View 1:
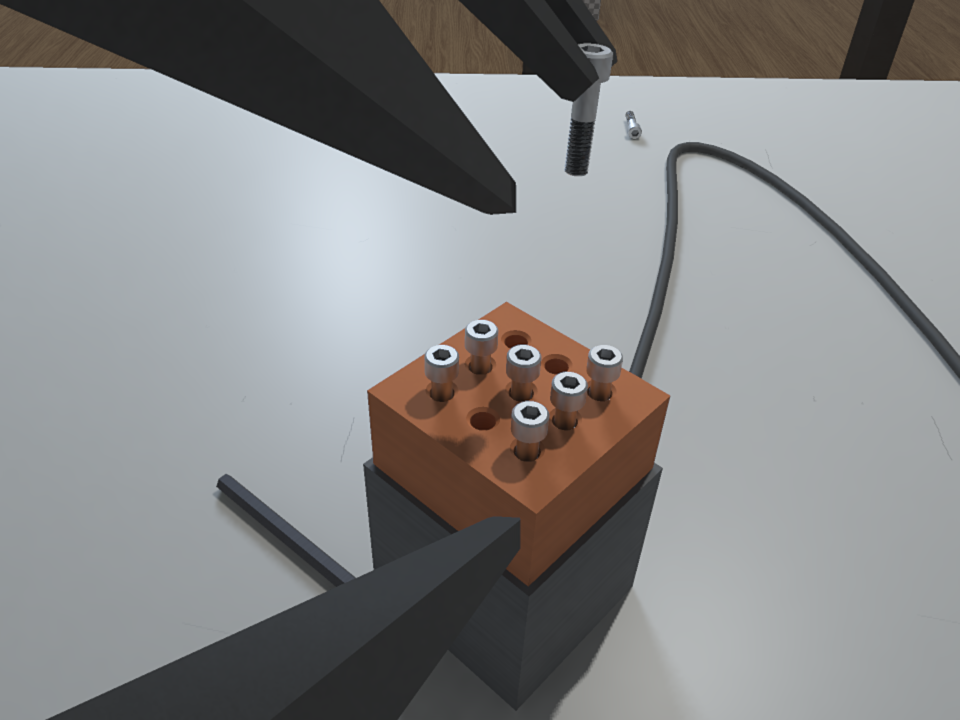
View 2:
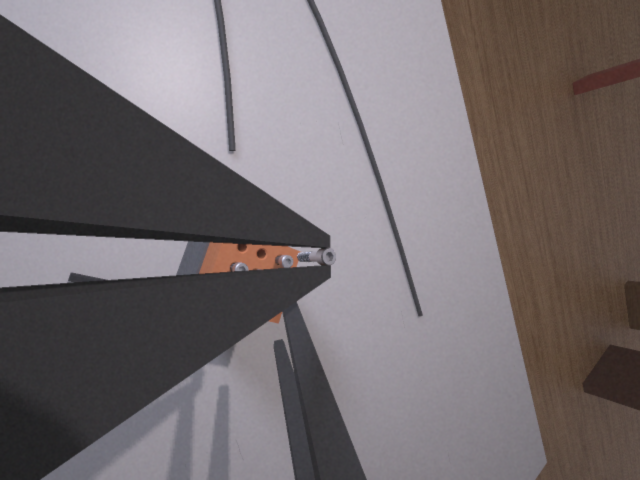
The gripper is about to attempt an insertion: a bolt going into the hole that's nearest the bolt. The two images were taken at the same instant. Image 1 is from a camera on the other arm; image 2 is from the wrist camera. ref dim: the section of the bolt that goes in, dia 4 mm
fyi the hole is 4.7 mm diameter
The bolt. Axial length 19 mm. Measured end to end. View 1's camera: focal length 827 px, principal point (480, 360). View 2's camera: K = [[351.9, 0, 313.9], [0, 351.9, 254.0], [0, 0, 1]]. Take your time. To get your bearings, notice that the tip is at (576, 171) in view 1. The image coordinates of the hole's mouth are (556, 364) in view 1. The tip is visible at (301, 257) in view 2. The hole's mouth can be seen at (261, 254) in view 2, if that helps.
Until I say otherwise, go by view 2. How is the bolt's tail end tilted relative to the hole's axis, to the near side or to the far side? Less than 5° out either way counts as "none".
none
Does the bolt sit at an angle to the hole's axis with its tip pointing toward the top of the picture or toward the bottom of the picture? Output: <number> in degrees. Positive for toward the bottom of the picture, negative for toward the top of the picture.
4
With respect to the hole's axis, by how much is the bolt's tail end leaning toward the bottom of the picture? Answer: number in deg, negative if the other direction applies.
-4
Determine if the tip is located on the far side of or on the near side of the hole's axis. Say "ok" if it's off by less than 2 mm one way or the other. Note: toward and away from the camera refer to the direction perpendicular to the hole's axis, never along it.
ok
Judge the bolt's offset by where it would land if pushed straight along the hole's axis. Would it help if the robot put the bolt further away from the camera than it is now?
Yes
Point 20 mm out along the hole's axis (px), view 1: (566, 278)
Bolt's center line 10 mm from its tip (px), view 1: (584, 111)
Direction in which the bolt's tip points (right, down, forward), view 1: [-0.05, 0.80, 0.60]
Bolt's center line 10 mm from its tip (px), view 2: (315, 256)
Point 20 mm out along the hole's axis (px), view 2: (280, 256)
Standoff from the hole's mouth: 40 mm
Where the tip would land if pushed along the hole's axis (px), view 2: (260, 251)
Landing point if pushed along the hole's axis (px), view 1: (554, 359)
